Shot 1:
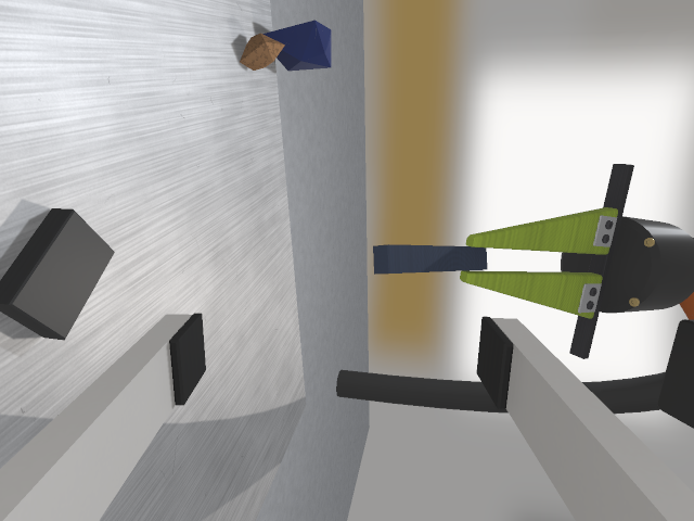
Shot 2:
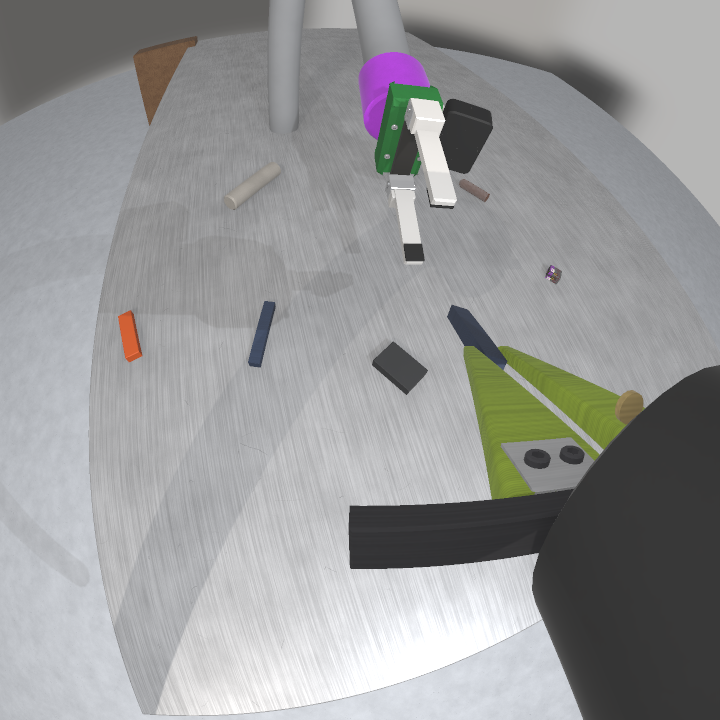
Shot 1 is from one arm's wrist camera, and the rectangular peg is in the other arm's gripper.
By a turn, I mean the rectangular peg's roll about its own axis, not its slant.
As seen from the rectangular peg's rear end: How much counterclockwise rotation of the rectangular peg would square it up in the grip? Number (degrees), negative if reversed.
+15
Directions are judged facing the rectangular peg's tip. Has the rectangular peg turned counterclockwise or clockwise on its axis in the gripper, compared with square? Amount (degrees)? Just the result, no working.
Counterclockwise, 15°
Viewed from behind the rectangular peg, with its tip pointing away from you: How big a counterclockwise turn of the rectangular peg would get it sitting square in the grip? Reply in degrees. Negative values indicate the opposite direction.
+15
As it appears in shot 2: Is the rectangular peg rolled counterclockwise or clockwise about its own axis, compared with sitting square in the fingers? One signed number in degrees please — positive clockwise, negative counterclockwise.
+15
